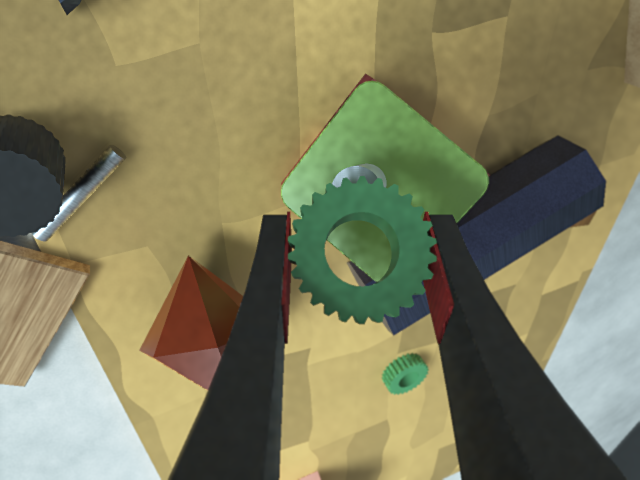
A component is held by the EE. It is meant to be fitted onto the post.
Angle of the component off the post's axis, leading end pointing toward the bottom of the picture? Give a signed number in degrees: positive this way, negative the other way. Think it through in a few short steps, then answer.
Leading end at (357, 253)
10 mm back along its center line: (362, 247)
If it were straight, that would be at (352, 265)
The difference has a component of 16.9 px toward the top of the picture
At about 5.31 px/mm, that's 16.9 / 5.31 = 3.2 mm
Its tail end leans asin(3.2 / 10) = 19° that way, so its leading end points toward the bottom of the picture
Answer: 19
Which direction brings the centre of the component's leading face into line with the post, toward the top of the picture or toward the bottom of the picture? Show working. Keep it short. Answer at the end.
Leading end at (357, 253), post at (355, 191)
Gap along the axis ≈ 16.2 mm
Pushed straight on, it lands at (364, 239)
Its miss has a component of 47.5 px toward the bottom of the picture
Scale that way ≈ 4.17 px/mm
Offset = 47.5 / 4.17 = 11.4 mm
Answer: Up
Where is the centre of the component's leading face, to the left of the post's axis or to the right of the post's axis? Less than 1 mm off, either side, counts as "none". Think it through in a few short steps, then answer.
Leading end at (357, 253), post at (355, 191)
Gap along the axis ≈ 16.2 mm
Pushed straight on, it lands at (364, 239)
Its miss has a component of 9.3 px to the right
Scale that way ≈ 4.21 px/mm
Offset = 9.3 / 4.21 = 2.2 mm
Answer: Right
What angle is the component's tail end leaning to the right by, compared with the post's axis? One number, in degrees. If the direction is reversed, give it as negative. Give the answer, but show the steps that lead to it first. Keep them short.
Leading end at (357, 253)
10 mm back along its center line: (362, 247)
If it were straight, that would be at (352, 265)
The difference has a component of 10.0 px to the right
At about 5.44 px/mm, that's 10.0 / 5.44 = 1.8 mm
Its tail end leans asin(1.8 / 10) = 10° that way, so its leading end points to the left
Answer: 10
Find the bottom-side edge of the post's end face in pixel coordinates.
(355, 216)
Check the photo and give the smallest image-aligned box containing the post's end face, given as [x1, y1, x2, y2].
[330, 166, 381, 216]
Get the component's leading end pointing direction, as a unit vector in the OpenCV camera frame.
[0.00, 0.13, 0.99]
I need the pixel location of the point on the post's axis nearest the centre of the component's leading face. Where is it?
(347, 198)
